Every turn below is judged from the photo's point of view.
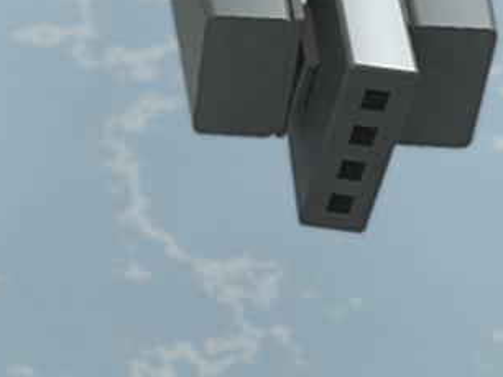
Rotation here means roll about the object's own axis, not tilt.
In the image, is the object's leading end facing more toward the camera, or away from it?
toward
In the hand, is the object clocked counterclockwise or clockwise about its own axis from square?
clockwise
